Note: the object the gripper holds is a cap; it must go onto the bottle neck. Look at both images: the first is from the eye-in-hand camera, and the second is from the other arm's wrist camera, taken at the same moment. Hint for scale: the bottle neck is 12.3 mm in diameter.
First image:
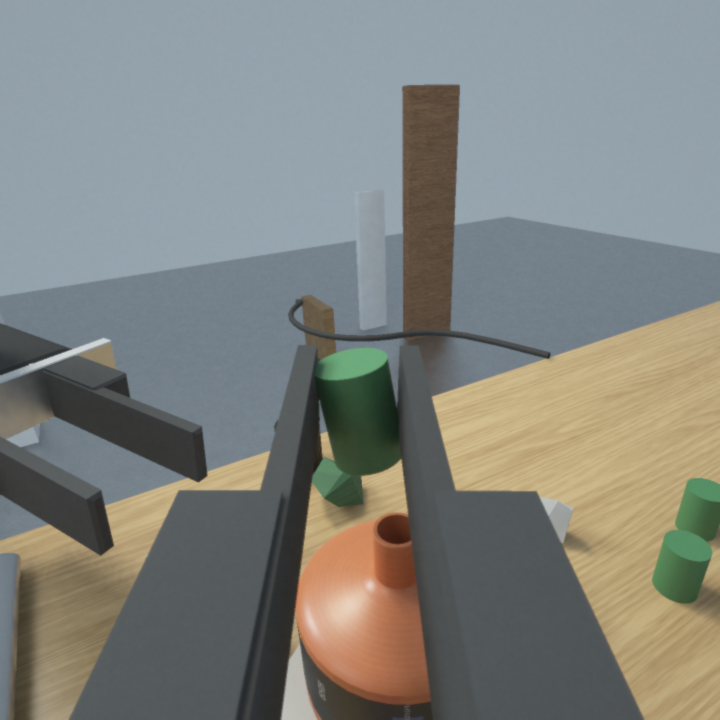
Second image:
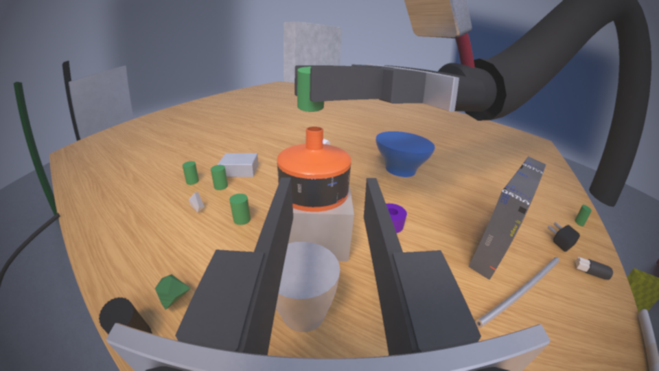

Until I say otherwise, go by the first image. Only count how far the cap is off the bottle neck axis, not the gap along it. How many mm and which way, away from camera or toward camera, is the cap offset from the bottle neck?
6.3 mm away from the camera.

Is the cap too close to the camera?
No.

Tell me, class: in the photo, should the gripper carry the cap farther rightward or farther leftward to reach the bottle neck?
It should carry it farther rightward.

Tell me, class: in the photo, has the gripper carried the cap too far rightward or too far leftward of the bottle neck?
It has carried it too far leftward.

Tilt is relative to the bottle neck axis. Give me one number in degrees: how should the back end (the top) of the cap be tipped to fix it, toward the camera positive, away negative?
+3°

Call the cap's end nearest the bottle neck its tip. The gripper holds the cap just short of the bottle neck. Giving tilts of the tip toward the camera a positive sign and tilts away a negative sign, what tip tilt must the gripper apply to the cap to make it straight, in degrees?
-3°

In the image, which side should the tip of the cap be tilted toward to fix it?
Left
